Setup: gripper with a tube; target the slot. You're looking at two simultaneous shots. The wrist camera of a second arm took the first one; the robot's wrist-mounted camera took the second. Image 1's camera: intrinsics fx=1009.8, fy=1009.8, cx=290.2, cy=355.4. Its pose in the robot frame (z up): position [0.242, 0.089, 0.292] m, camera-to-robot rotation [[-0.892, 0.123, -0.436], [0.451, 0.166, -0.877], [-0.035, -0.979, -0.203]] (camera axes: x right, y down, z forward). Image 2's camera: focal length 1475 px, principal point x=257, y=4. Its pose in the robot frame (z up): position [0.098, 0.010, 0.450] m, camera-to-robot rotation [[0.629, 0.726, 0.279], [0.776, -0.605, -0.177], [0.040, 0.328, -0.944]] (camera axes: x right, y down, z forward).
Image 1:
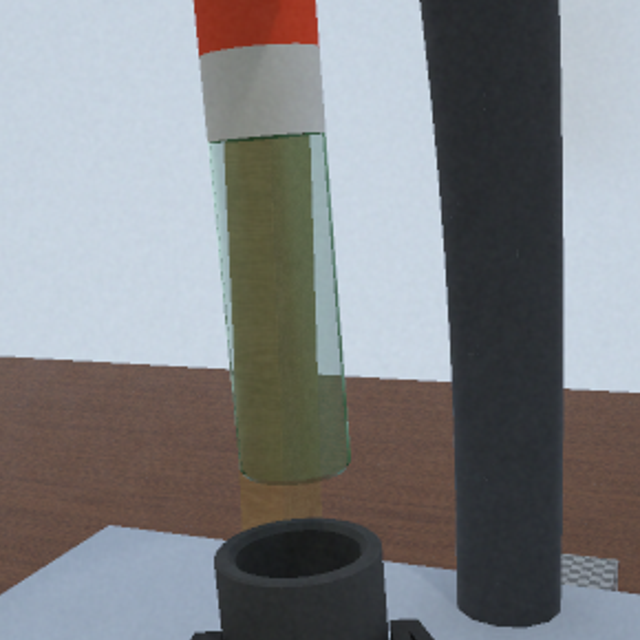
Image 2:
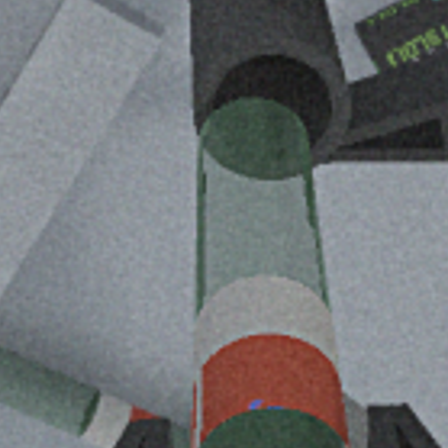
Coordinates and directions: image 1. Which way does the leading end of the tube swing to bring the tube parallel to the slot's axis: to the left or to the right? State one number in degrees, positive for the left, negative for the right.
0
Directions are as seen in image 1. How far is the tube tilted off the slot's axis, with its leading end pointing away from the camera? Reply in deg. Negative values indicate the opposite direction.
-1
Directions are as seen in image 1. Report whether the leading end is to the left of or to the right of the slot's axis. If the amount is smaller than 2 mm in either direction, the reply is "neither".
neither
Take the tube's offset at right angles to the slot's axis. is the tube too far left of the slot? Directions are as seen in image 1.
no
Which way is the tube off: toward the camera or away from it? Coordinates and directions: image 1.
Away from the camera, 4 mm.
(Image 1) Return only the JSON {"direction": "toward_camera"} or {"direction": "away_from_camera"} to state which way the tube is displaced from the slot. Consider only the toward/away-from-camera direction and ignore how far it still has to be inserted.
{"direction": "away_from_camera"}
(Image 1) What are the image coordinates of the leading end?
x=295, y=469
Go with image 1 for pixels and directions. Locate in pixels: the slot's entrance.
x=297, y=548
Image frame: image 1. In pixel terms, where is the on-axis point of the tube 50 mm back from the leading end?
x=266, y=137
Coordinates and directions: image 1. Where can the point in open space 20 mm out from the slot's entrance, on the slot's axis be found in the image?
x=285, y=421
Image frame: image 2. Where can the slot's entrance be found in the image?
x=272, y=111
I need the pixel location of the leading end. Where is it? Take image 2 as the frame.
x=253, y=144
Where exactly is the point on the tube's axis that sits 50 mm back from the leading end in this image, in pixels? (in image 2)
x=264, y=336
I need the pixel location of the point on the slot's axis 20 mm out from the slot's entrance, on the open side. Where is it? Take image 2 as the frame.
x=281, y=171
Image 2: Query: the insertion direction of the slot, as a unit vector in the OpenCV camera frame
[-0.05, -0.38, 0.93]
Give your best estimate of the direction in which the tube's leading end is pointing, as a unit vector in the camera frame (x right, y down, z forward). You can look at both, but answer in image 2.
[-0.03, -0.38, 0.93]
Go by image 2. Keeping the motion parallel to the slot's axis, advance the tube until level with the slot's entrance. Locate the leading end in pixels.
x=249, y=112
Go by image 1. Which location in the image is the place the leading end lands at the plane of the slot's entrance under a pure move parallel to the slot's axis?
x=302, y=538
